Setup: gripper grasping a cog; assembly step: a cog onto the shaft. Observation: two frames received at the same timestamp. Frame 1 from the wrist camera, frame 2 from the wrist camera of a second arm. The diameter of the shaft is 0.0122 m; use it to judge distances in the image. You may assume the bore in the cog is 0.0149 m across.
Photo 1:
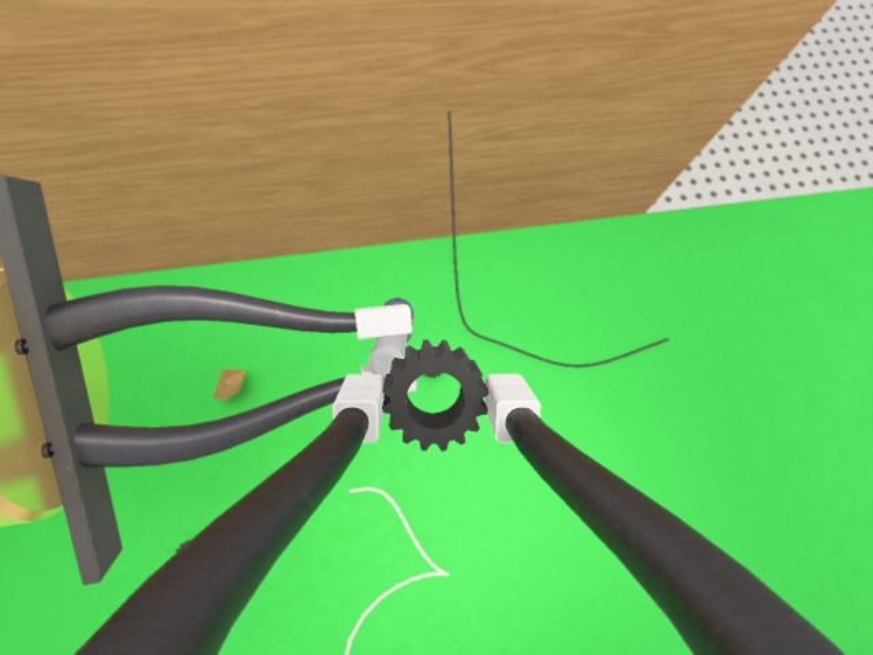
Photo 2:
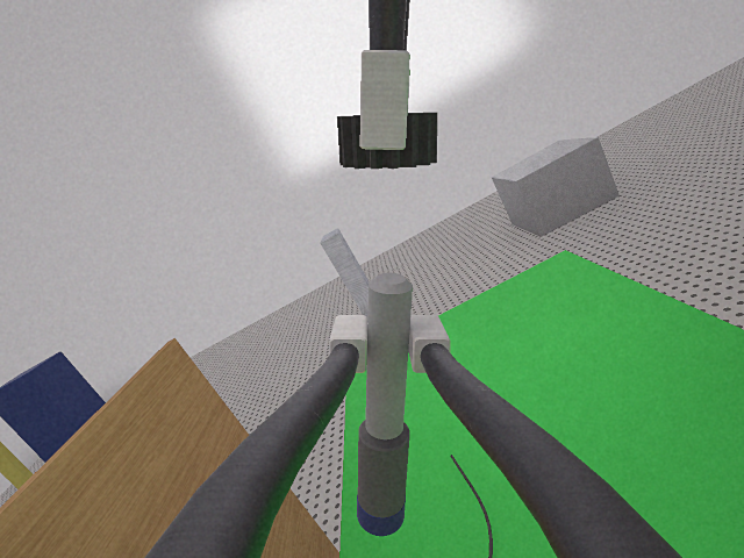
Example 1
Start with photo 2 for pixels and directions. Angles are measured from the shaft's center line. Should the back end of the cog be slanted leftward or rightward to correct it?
It should be slanted rightward.
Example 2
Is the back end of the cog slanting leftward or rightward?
It slants leftward.
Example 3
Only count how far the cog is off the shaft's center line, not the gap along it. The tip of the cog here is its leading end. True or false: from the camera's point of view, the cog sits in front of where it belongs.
False
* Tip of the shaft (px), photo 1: [386, 365]
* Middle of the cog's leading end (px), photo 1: [433, 386]
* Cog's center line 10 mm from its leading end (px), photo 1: [435, 397]
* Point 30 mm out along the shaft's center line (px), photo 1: [379, 397]
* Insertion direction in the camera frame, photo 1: [-0.04, -0.22, 0.98]
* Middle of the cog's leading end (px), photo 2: [388, 163]
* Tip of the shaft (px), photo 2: [390, 278]
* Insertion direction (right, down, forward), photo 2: [-0.02, 0.92, 0.38]
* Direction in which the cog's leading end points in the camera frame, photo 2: [0.04, 0.93, 0.37]
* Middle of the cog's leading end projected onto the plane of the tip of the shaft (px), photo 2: [384, 259]
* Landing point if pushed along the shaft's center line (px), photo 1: [430, 358]
